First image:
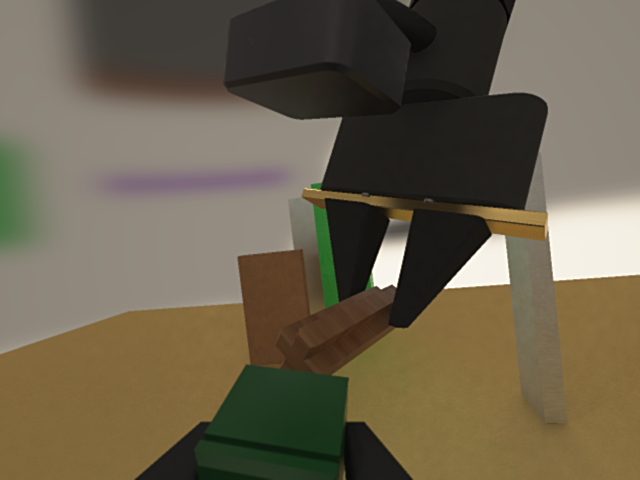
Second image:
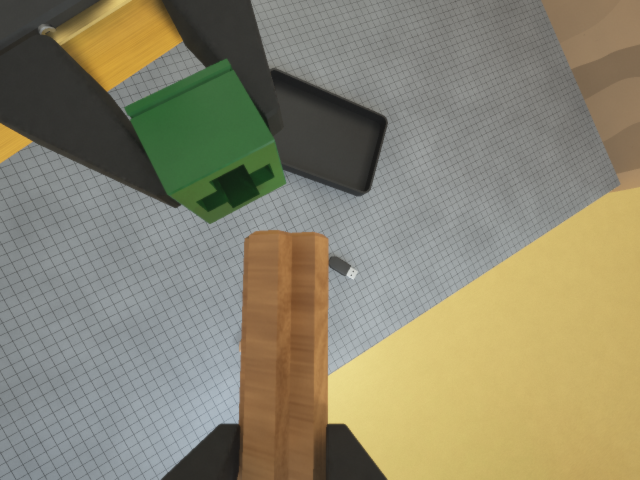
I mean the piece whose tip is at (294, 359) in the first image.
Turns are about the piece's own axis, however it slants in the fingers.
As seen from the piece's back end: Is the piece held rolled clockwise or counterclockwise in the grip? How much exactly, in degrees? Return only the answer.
25° counterclockwise
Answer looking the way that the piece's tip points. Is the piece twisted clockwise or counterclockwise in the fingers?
Counterclockwise
